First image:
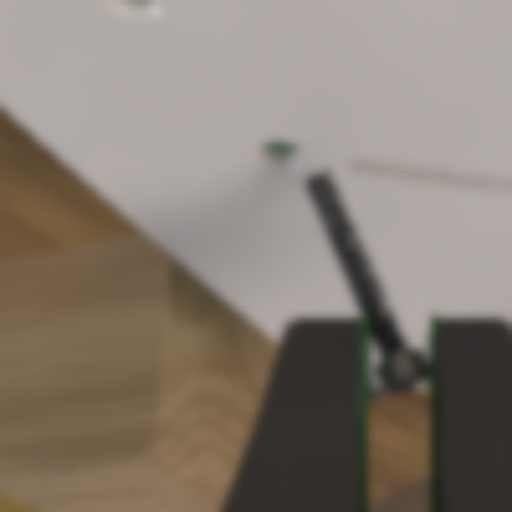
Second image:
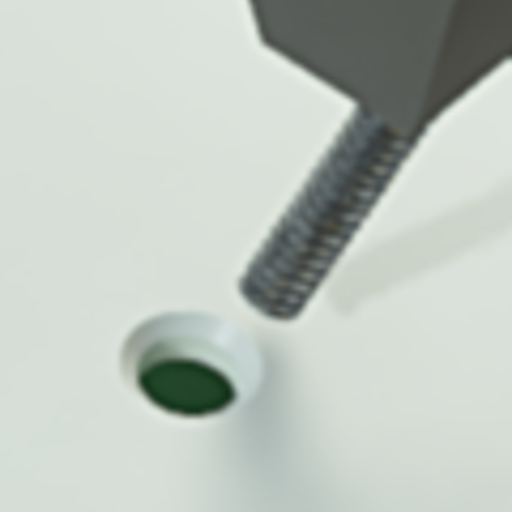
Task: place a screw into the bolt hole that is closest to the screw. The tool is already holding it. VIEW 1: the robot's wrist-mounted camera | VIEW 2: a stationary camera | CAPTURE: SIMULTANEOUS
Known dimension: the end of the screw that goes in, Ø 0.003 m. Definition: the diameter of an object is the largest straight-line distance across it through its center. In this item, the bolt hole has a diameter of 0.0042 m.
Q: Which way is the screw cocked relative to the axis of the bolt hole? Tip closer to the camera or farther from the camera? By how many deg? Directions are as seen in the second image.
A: 15° closer
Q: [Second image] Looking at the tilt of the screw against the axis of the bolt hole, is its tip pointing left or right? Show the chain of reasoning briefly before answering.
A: Tip at (267, 299)
10 mm back along its center line: (394, 114)
If it were straight, that would be at (296, 127)
The difference has a component of 95.2 px right
At about 26.41 px/mm, that's 95.2 / 26.41 = 3.6 mm
Its back end leans asin(3.6 / 10) = 21° that way, so its tip points left
Answer: left
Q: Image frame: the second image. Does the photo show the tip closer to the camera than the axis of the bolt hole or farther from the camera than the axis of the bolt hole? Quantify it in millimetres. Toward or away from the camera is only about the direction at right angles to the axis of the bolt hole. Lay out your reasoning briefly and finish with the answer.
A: The second image: tip at (267, 299), bolt hole at (190, 365)
The first image: tip at (316, 176), bolt hole at (279, 157)
Let g be the gap along the axis, d the offset away from the second image's camera, and s the offset to the right in the second image
s ≈ 2.5 mm
In the second image it looks 3.0 mm out along the axis: 0.65 g + 0.76 d - 0.01 s = 3.0
In the first image it looks 1.6 mm out along the axis: 0.85 g - 0.33 d + 0.4 s = 1.6
Solving: g = 1.7 mm, d = 2.5 mm
Answer: 2.5 mm farther
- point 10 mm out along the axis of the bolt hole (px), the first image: (274, 250)
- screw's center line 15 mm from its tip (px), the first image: (379, 317)
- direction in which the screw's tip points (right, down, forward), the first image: [-0.40, -0.81, 0.43]
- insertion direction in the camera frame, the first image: [0.00, -0.78, 0.62]
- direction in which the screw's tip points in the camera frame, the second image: [-0.42, 0.70, 0.58]
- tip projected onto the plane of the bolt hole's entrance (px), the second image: (262, 326)
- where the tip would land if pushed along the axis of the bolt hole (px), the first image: (317, 161)
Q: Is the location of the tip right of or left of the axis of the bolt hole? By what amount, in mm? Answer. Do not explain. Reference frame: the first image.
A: 3.6 mm right
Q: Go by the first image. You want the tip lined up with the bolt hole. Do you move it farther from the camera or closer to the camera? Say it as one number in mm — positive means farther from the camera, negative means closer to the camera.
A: -0.4
